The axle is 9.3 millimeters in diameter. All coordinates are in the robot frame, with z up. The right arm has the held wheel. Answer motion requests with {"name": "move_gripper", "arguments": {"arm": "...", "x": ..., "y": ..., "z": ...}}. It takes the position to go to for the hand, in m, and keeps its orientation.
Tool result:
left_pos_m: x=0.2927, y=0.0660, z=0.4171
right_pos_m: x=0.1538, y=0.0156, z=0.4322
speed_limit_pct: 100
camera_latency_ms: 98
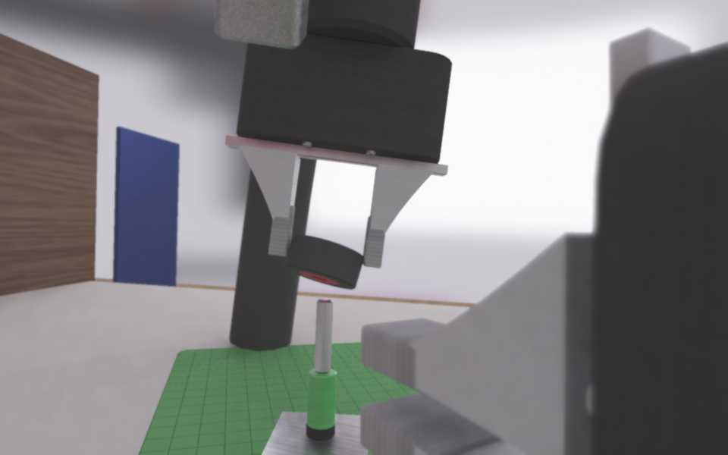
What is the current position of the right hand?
x=0.1538, y=0.0156, z=0.4322
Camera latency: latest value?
98 ms
